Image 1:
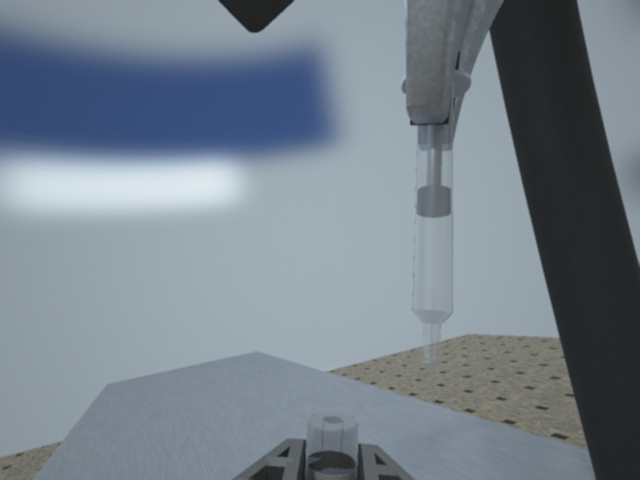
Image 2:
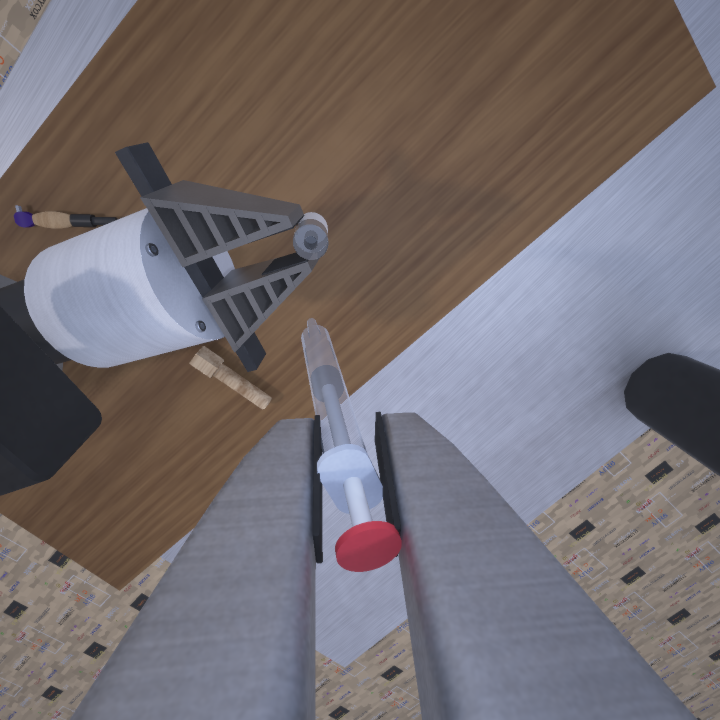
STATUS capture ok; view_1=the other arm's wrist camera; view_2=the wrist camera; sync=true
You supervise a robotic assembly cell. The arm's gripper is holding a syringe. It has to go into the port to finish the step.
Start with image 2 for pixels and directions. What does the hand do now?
Swing the syringe's rear end 7° left, pivoting on its leading end. Move the syringe 2.4 mm left and 24.1 mm toward the camera. Then guide it straight in.
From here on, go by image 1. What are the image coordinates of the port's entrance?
(332, 419)
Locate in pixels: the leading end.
(431, 364)
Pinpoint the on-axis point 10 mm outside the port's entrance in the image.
(334, 379)
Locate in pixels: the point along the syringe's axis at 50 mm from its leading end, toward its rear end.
(434, 168)
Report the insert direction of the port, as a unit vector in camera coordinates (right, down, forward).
[-0.04, 0.99, -0.13]
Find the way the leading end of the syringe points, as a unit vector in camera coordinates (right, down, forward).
[-0.10, 0.97, -0.24]
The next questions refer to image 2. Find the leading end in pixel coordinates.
(311, 322)
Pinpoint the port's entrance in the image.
(310, 242)
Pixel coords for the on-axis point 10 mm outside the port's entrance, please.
(309, 250)
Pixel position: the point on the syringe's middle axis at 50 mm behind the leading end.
(332, 403)
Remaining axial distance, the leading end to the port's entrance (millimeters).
17.0 mm
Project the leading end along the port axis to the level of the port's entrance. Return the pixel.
(312, 304)
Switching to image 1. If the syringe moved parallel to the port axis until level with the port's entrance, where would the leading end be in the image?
(431, 440)
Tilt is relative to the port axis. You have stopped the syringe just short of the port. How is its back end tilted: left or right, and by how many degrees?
Right, 2°
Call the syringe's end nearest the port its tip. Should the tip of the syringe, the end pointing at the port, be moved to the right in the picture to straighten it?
Yes
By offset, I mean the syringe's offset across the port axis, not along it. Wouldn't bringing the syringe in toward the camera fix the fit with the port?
No
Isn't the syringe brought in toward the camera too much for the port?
Yes
